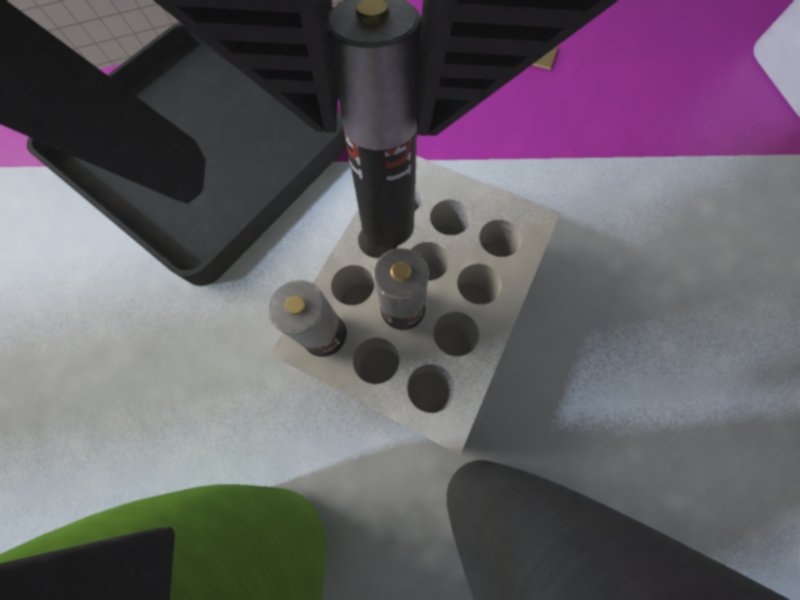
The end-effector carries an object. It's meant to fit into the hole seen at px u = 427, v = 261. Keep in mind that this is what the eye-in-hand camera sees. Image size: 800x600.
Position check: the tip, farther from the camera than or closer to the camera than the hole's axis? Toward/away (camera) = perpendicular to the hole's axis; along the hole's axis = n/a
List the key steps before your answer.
Tip at (388, 226), hole at (427, 261)
Gap along the axis ≈ 29.5 mm
Pushed straight in, it lands at (392, 269)
Its miss has a component of 8.7 px closer to the camera
Scale that way ≈ 2.62 px/mm
Offset = 8.7 / 2.62 = 3.3 mm
Answer: closer
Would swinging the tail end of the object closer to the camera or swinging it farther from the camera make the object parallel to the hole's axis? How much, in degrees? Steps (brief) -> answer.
Tip at (388, 226)
50 mm back along its center line: (372, 16)
If it were straight, that would be at (368, 46)
The difference has a component of 33.0 px farther from the camera
At about 4.95 px/mm, that's 33.0 / 4.95 = 6.7 mm
Its tail end leans asin(6.7 / 50) = 8° that way, so its tip points closer to the camera
Answer: closer, 8°
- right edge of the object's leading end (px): (414, 226)
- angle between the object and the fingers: 5°
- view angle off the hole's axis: 25°
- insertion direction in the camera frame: [0.02, 0.32, 0.95]
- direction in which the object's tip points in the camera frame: [0.02, 0.44, 0.90]
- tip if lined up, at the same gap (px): (432, 215)
